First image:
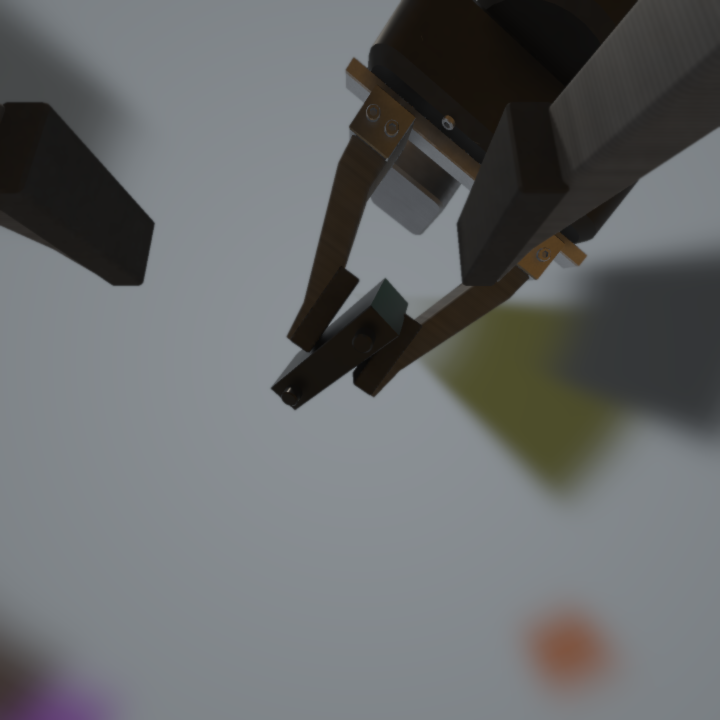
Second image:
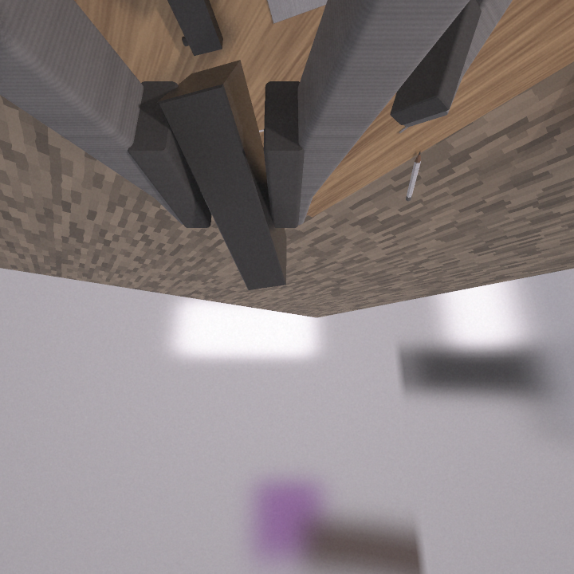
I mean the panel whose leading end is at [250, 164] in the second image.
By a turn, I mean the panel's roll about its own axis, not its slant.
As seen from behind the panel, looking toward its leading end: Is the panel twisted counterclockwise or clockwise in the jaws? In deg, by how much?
Counterclockwise, 12°
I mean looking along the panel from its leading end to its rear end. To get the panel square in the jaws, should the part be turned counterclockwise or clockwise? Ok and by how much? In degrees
Counterclockwise, 12°
